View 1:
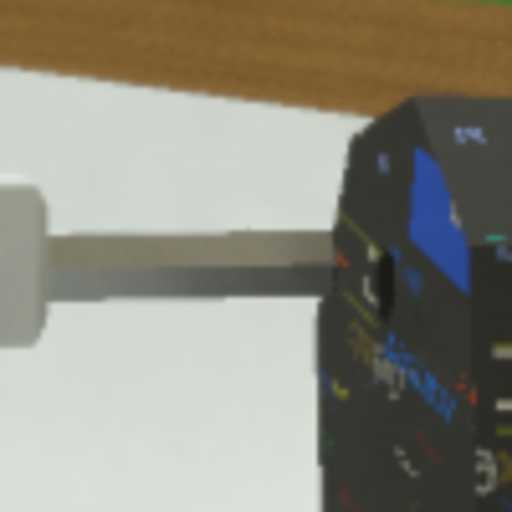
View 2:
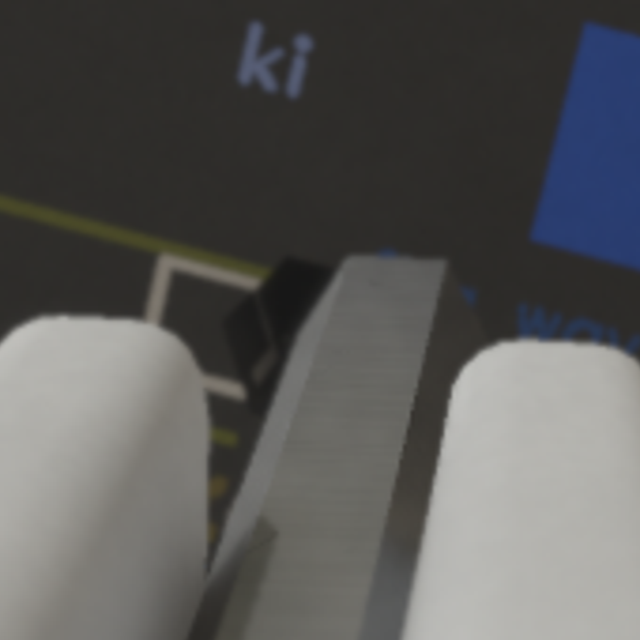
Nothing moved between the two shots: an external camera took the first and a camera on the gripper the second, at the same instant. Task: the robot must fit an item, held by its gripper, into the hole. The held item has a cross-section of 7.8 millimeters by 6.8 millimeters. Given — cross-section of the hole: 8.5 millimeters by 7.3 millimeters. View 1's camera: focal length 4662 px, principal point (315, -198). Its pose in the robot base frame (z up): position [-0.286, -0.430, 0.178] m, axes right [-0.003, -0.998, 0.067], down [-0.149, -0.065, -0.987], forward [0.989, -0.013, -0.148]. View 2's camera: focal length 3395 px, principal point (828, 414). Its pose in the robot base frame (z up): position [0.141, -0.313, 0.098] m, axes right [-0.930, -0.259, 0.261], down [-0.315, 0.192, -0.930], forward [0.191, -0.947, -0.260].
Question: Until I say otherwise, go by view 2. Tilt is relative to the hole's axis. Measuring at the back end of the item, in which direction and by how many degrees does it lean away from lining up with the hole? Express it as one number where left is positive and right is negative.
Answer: -5.0°

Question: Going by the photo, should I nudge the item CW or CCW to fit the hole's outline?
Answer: Nudge it 11.3° CW.

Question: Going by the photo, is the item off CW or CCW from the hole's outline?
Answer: It's off 11.3° CCW.

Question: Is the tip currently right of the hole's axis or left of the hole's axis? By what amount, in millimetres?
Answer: Right, 5 mm

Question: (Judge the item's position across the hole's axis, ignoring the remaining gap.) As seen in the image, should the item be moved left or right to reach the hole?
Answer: Left

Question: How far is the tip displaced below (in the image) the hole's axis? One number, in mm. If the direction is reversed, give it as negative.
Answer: -2

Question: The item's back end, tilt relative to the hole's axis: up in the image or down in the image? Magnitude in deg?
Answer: Down, 1.3°
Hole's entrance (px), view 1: (385, 285)
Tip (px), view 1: (328, 261)
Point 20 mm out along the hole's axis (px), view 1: (199, 284)
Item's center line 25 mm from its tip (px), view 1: (97, 266)
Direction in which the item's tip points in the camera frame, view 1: [0.94, 0.01, 0.33]
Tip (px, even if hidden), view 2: (396, 335)
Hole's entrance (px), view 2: (315, 347)
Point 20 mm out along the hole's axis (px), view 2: (219, 474)
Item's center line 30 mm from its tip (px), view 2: (332, 572)
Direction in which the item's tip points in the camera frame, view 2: [-0.05, -0.28, 0.96]
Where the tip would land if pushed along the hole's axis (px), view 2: (423, 294)
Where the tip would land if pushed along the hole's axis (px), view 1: (397, 262)
